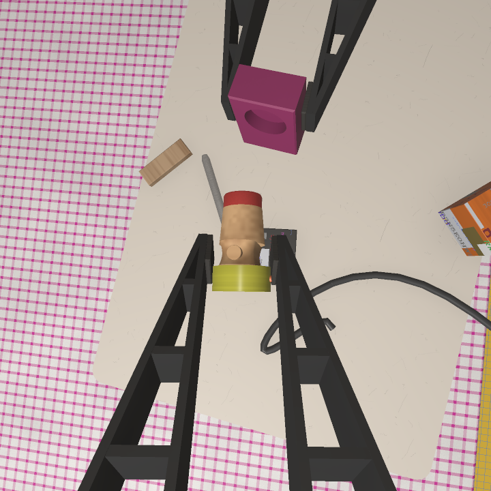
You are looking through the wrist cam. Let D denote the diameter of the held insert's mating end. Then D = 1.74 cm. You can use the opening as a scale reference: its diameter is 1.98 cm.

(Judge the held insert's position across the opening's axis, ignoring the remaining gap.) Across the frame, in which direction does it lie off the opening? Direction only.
right

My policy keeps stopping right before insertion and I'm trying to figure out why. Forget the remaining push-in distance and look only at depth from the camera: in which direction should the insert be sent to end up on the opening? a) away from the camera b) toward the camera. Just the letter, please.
b

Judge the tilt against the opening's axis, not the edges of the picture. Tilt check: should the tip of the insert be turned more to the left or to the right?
right
